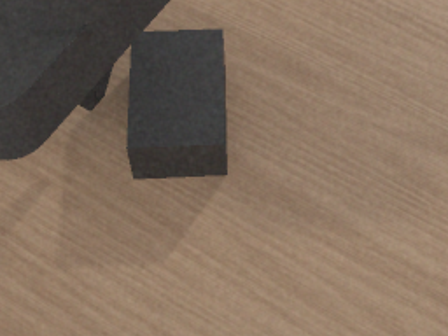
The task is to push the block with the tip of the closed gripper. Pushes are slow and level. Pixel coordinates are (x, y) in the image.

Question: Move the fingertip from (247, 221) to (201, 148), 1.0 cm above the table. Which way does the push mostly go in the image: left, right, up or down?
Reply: up

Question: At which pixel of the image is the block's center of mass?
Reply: (178, 102)

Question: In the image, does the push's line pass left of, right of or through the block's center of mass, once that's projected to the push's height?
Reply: Through it

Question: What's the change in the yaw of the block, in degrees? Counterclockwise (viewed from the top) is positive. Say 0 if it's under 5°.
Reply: 0
